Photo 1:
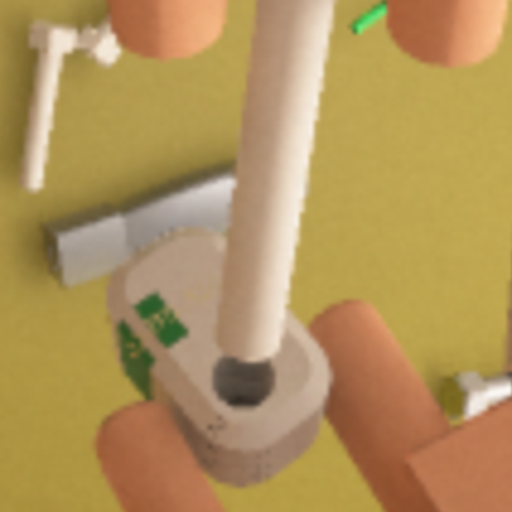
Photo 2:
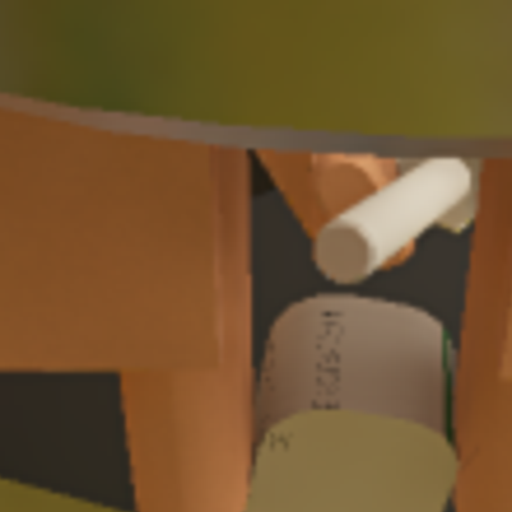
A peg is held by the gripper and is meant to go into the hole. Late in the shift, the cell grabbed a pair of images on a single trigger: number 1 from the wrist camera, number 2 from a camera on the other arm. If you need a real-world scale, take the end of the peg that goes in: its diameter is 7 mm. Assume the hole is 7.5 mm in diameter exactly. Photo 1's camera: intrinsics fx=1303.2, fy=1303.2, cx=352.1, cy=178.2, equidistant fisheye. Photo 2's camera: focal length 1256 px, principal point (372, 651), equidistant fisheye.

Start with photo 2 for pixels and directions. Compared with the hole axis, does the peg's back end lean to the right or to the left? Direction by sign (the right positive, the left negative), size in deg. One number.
17

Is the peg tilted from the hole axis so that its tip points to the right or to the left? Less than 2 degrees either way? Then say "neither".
Left

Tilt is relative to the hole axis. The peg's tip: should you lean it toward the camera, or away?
away

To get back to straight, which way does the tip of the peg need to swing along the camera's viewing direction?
Away from the camera

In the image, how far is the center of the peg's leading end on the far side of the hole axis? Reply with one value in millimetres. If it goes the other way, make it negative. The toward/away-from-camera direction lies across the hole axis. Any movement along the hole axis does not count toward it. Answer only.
-1

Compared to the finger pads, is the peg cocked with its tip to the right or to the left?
Left

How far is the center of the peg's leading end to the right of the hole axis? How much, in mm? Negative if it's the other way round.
0
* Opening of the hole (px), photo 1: (243, 378)
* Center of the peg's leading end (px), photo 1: (246, 343)
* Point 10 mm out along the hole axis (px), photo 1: (245, 345)
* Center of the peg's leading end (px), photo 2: (343, 252)
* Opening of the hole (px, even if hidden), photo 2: (343, 339)
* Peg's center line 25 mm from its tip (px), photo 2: (406, 207)
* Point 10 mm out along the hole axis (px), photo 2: (346, 275)
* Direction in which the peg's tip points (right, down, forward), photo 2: [-0.29, 0.51, -0.81]
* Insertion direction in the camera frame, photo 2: [-0.01, 0.83, -0.55]
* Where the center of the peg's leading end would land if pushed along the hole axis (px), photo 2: (339, 332)
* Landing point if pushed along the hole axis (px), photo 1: (243, 386)
